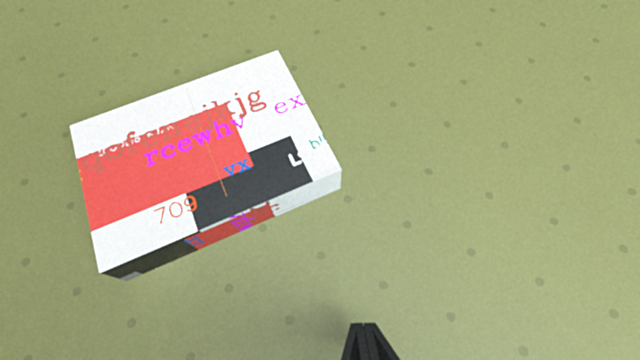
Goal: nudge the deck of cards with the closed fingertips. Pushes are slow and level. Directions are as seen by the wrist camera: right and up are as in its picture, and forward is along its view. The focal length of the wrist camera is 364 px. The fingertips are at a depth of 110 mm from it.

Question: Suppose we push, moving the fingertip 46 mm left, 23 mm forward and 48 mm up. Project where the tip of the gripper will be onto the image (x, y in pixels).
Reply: [229, 183]

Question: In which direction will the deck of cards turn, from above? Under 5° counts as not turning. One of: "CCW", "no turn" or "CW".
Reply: no turn
